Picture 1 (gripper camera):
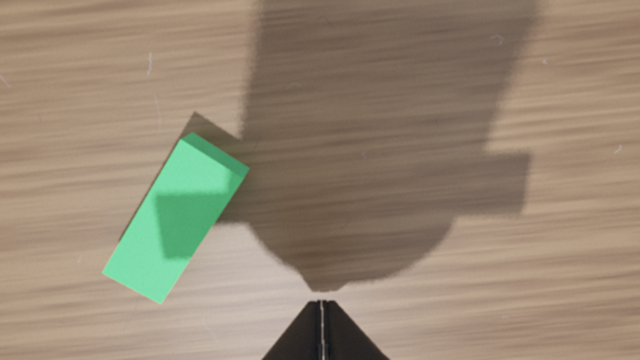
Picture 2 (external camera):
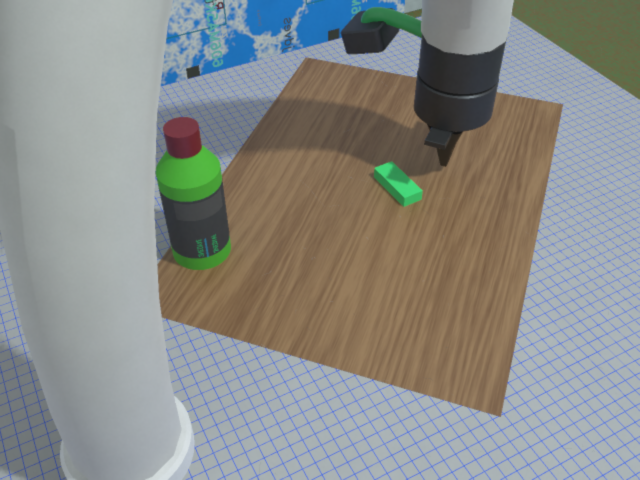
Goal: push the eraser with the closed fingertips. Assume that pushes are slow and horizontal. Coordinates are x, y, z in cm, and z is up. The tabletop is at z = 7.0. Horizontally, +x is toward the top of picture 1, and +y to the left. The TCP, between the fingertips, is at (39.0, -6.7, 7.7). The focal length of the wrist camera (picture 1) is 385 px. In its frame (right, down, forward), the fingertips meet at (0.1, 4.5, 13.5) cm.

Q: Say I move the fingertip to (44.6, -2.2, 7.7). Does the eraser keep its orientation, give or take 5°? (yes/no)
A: no

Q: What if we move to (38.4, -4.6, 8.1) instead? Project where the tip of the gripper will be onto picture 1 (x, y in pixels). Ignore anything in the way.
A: (263, 328)
